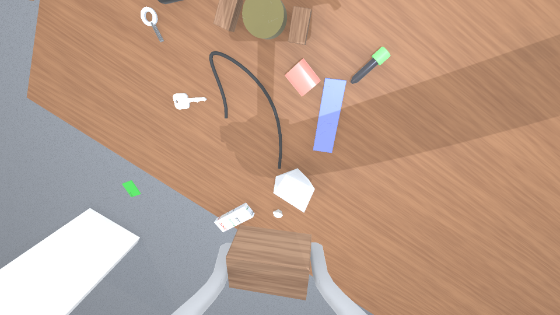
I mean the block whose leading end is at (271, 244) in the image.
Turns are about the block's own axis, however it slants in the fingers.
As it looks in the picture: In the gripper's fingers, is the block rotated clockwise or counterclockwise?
clockwise
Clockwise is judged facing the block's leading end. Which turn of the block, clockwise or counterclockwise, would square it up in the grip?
counterclockwise
